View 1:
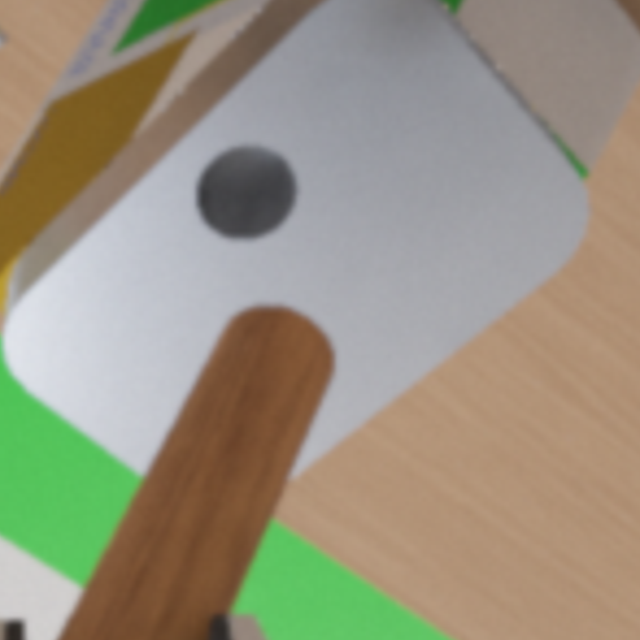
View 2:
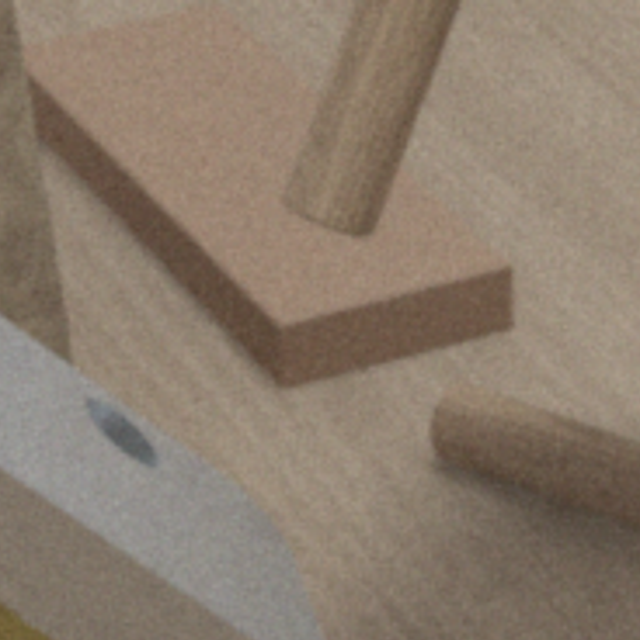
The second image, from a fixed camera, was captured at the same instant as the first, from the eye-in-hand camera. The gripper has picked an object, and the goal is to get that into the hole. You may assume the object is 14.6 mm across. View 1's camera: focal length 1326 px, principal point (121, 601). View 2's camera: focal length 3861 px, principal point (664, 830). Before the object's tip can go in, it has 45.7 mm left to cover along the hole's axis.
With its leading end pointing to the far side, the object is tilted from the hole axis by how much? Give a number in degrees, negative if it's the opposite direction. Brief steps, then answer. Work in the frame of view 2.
If it were straight, the object would be seen about 78° from end-on
It's seen about 81° from end-on
Its back end leans 81 - 78 = 3° to the far side, so its leading end points to the near side
Answer: -3
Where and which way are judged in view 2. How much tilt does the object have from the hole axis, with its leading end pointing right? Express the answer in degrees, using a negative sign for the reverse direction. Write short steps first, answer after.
Leading end at (326, 221)
30 mm back along its center line: (396, 33)
If it were straight, that would be at (462, 77)
The difference has a component of 78.2 px left
At about 6.86 px/mm, that's 78.2 / 6.86 = 11.4 mm
Its back end leans asin(11.4 / 30) = 22° that way, so its leading end points right
Answer: 22
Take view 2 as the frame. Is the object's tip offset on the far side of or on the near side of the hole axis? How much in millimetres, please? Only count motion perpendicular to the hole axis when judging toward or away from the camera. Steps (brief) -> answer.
View 2: leading end at (326, 221), hole at (123, 433)
View 1: leading end at (278, 351), hole at (246, 194)
Let g be the gap along the axis, d the offset away from view 2's camera, and s the offset to the right in view 2
s ≈ 0.3 mm
In view 2 it looks 44.1 mm out along the axis: 0.96 g + 0.28 d = 44.1
In view 1 it looks 18.9 mm out along the axis: 0.43 g - 0.89 d - 0.1 s = 18.9
Solving: g = 45.7 mm, d = 0.8 mm
Answer: far side, 0.8 mm
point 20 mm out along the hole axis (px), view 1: (258, 258)
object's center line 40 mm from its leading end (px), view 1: (169, 577)
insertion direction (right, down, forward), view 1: [-0.02, -0.67, 0.74]
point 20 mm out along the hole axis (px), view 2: (209, 341)
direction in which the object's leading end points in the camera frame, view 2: [-0.37, 0.89, 0.27]
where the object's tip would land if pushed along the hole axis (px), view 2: (125, 433)
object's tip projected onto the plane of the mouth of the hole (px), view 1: (246, 187)
